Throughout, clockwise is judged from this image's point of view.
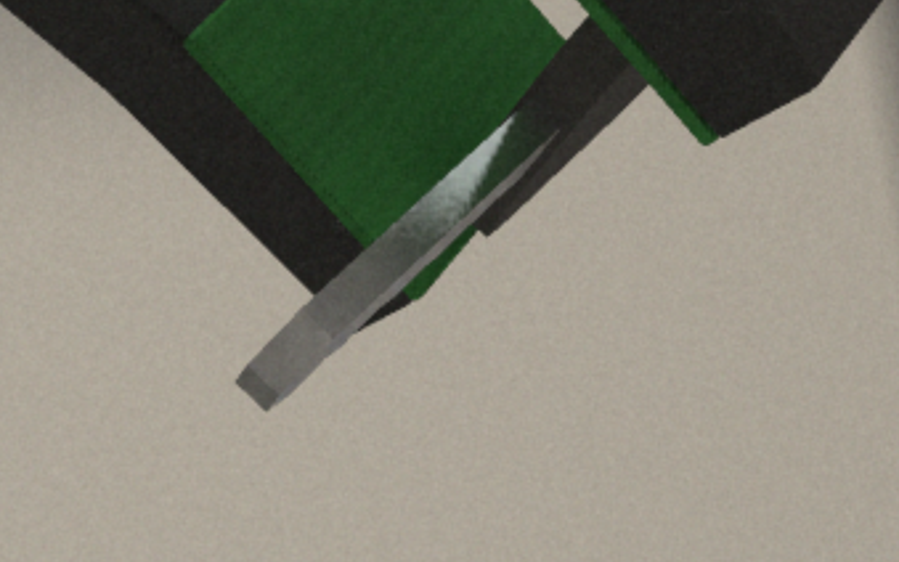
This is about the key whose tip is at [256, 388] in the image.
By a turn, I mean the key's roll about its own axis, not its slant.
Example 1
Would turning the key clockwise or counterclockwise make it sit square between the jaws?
Clockwise
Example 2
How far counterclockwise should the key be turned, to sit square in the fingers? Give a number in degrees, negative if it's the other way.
-14
